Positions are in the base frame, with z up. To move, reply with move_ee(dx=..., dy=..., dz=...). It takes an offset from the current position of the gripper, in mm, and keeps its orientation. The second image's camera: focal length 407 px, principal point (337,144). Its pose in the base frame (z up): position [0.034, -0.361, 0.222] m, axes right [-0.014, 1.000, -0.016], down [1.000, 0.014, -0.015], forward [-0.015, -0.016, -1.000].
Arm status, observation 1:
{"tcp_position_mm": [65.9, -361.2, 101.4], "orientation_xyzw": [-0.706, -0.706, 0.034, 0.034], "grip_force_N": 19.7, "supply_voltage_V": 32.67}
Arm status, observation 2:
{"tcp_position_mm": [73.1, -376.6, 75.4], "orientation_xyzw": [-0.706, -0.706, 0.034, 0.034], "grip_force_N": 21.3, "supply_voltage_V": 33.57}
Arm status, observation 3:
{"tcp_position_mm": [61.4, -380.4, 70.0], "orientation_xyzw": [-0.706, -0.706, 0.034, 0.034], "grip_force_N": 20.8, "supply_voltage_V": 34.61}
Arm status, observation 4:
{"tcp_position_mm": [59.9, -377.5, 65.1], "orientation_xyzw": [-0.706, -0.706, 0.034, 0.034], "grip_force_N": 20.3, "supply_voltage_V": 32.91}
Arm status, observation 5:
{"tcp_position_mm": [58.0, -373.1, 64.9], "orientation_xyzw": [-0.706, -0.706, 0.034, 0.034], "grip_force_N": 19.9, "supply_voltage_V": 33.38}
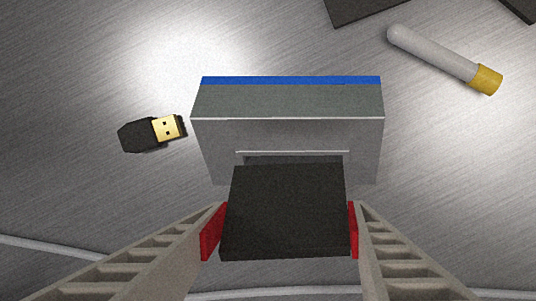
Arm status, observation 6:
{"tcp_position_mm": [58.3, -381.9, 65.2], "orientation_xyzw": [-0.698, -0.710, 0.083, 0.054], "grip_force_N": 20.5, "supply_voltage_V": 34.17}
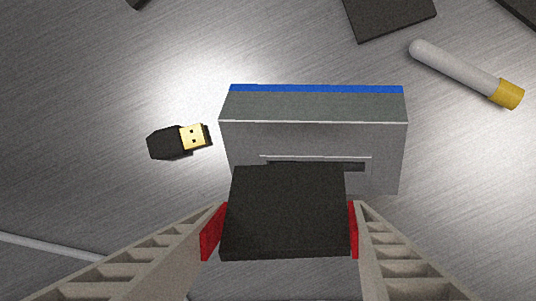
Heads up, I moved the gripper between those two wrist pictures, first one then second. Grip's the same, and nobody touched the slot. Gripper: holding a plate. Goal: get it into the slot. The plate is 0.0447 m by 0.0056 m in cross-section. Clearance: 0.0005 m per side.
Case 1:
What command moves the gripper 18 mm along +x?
move_ee(dx=18.0, dy=0.0, dz=0.0)
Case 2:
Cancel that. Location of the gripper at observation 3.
[61.4, -380.4, 70.0]
